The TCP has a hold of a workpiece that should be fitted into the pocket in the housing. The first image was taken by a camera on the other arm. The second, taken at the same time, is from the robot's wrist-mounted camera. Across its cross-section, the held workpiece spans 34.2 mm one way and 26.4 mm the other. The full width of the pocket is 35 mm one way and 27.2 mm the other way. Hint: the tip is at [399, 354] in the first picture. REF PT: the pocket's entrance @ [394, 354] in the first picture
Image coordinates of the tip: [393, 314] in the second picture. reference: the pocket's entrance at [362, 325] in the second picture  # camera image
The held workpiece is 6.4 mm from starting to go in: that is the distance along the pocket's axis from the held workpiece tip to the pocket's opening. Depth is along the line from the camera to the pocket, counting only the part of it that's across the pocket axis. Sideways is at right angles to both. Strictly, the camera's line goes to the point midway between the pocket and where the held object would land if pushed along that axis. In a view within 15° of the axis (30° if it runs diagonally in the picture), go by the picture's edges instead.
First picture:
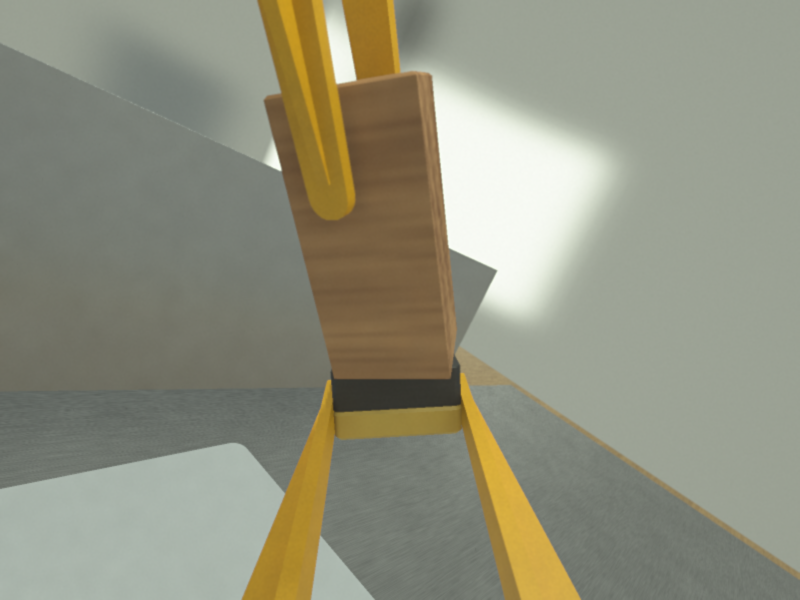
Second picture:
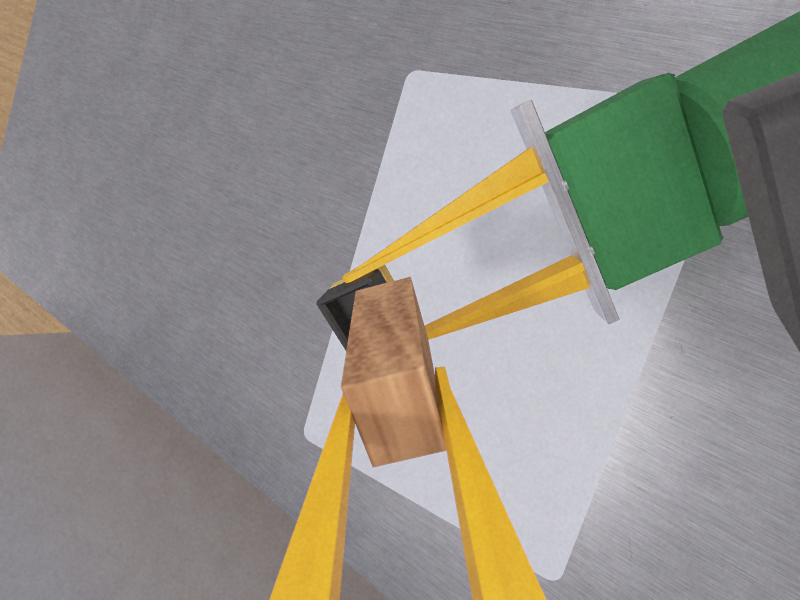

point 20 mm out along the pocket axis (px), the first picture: [391, 300]
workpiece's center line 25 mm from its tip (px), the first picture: [387, 281]
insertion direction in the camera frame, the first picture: [0.05, 0.98, 0.17]
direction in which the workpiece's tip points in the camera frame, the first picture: [0.14, 0.89, 0.43]
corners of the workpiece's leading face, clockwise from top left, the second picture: [358, 291], [409, 277], [426, 337], [377, 349]
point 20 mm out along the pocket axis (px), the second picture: [348, 345]
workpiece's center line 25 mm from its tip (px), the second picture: [394, 340]
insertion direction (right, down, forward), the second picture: [0.25, -0.43, 0.87]
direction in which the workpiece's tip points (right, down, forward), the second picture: [-0.03, -0.41, 0.91]
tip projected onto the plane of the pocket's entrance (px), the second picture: [396, 308]
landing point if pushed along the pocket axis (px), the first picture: [400, 374]

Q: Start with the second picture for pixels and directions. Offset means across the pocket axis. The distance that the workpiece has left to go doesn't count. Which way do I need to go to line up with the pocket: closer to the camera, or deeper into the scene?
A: Deeper into the scene.

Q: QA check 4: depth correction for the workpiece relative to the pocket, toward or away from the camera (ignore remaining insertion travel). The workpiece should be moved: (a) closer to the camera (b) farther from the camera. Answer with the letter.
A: b

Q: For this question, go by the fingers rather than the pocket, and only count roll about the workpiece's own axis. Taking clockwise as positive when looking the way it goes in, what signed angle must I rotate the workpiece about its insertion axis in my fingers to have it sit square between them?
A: 13°

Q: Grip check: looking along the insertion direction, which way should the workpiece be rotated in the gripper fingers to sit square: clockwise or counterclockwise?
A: Clockwise

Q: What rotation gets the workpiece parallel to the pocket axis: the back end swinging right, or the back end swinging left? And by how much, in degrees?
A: 13° left

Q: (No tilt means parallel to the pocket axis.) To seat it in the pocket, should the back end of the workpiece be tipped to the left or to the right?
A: left

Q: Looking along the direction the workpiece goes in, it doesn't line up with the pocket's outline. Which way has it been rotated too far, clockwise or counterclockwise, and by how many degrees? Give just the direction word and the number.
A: clockwise 14

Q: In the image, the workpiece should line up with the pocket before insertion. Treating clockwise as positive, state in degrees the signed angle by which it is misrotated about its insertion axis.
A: +14°

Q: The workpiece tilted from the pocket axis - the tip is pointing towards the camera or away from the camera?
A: away

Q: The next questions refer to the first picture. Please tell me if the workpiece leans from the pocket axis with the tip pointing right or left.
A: right

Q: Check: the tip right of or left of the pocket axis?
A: right

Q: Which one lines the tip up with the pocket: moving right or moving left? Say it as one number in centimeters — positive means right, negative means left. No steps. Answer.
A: -0.2
